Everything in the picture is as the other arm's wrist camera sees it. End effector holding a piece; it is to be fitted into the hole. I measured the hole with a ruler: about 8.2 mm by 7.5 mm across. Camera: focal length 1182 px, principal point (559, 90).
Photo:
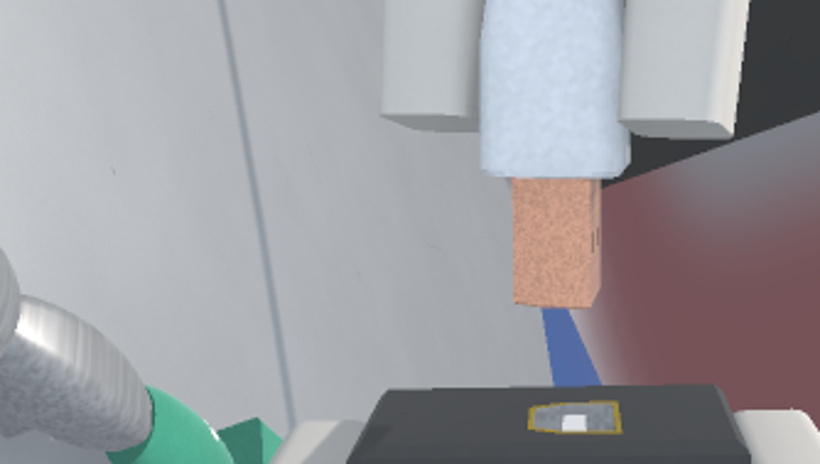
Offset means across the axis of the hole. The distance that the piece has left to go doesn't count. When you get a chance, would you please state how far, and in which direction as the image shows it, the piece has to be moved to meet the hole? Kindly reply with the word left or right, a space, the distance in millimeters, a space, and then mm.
right 1 mm

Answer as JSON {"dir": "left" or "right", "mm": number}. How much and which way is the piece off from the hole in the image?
{"dir": "left", "mm": 1}
